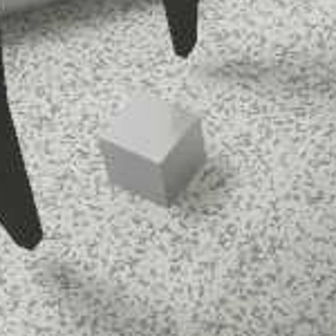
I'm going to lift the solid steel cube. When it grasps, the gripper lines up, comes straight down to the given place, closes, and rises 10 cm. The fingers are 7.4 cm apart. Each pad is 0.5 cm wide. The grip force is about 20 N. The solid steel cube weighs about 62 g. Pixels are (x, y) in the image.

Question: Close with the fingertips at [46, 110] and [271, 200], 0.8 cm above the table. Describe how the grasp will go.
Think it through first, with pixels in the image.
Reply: Way in: clear.
The fingers overlap it by 1.2 cm from their tips.
Width at the pads: 1.9 cm
Once gripped, the pads press on it head-on.
Weight: about 62 g
Center of mass: [154, 149], 0.0 cm horizontally from the middle of where it's gripped
The pads can hold that.
Answer: It's held firmly, and lifts cleanly.
